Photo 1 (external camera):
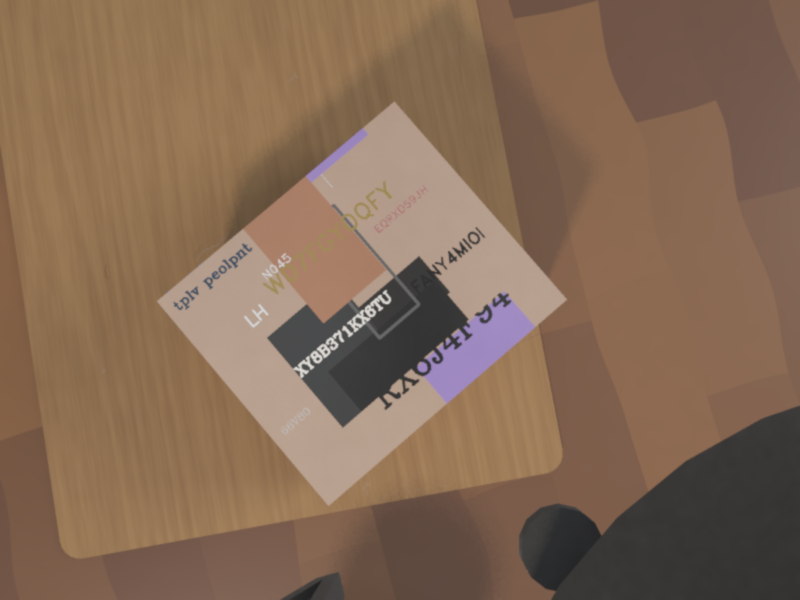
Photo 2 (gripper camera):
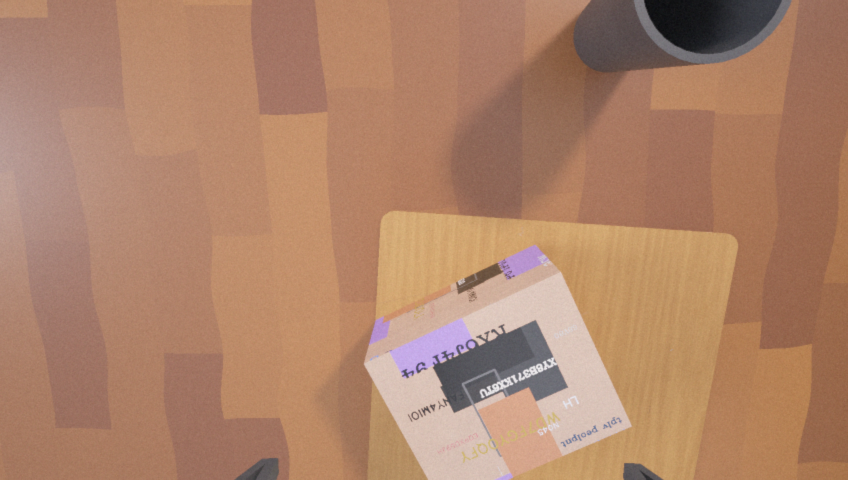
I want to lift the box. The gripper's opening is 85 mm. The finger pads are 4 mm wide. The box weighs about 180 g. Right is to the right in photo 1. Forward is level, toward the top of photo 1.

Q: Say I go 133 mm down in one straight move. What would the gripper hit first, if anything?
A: Nothing
